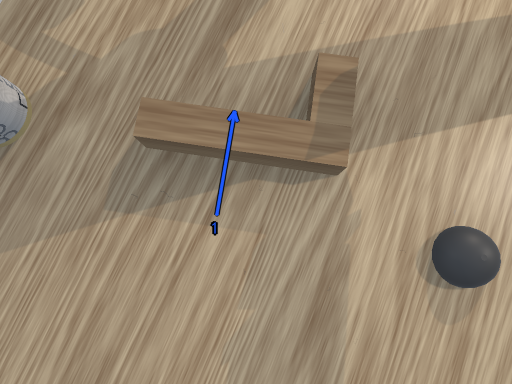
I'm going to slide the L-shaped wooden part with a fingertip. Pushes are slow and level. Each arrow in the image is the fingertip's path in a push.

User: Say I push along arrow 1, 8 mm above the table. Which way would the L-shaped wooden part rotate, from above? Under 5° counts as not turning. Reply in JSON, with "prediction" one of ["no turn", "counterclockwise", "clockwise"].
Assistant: {"prediction": "clockwise"}

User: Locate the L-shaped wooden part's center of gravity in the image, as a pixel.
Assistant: (266, 127)
